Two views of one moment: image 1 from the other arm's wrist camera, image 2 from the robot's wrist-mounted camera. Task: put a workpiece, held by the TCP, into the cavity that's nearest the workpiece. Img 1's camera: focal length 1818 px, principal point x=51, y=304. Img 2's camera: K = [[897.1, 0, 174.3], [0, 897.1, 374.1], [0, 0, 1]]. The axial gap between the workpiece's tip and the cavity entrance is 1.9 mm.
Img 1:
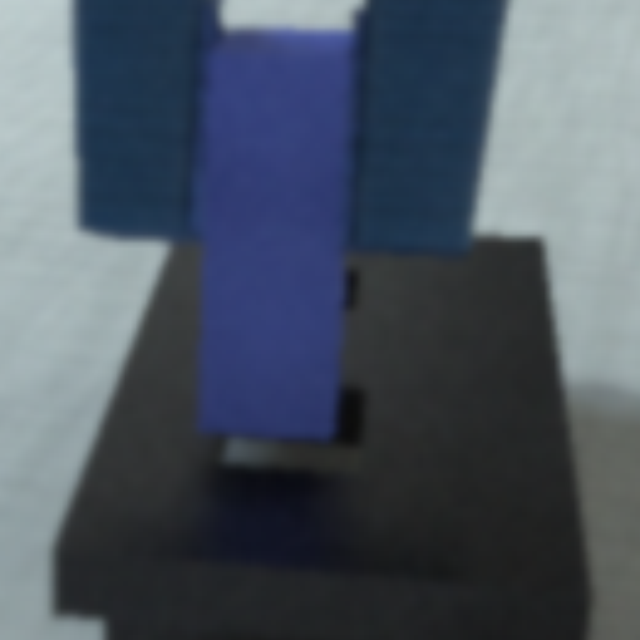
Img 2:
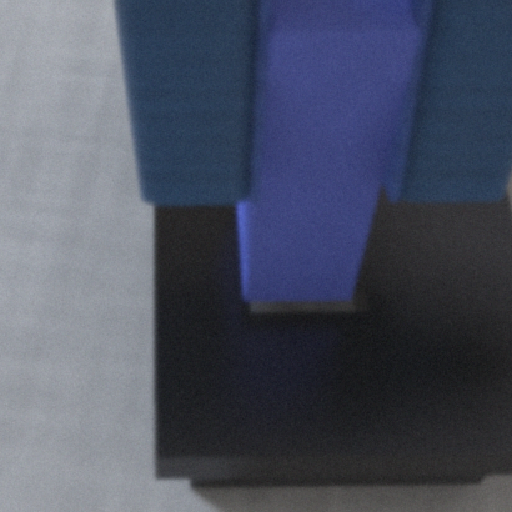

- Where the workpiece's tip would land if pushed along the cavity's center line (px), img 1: x=270, y=428
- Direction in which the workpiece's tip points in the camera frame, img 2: [0.00, 0.55, 0.84]
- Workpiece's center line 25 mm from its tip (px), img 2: x=325, y=34
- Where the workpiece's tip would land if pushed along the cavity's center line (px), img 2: x=289, y=257
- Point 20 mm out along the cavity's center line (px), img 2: x=333, y=109
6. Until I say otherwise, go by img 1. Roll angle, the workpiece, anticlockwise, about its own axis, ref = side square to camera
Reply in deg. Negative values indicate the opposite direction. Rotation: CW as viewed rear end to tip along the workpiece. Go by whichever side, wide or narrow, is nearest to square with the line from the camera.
-4.0
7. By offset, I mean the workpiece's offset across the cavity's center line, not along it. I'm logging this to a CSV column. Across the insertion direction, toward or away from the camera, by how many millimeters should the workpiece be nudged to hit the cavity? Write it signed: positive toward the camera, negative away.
-1.2
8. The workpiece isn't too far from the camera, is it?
No, it isn't.
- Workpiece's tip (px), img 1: x=271, y=408
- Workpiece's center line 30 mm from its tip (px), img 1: x=286, y=41
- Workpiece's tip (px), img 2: x=291, y=247
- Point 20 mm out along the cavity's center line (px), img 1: x=299, y=194
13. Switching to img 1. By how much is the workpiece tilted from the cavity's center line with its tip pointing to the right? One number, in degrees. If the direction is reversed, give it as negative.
-0.5
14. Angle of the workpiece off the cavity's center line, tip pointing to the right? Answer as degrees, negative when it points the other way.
-0.5
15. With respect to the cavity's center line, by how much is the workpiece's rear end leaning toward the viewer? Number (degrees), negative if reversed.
-6.5
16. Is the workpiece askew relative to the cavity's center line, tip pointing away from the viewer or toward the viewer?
Toward
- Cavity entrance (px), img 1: x=291, y=423
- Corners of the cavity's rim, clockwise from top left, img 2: x=243, y=187, x=352, y=186, x=368, y=310, x=251, y=312
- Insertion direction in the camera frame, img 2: [0.00, 0.45, 0.89]
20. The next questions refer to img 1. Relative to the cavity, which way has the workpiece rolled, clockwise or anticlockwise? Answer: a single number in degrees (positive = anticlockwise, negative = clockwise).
0.0
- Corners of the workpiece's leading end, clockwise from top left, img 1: x=217, y=377, x=338, y=385, x=330, y=443, x=197, y=433
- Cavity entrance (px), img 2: x=303, y=247
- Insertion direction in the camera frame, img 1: [0.02, 0.92, 0.39]
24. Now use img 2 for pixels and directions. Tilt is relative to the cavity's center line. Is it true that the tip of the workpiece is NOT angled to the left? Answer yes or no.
yes
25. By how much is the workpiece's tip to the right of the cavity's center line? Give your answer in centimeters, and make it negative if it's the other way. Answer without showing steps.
-0.13
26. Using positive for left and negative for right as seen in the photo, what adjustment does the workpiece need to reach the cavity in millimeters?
-1.3 mm
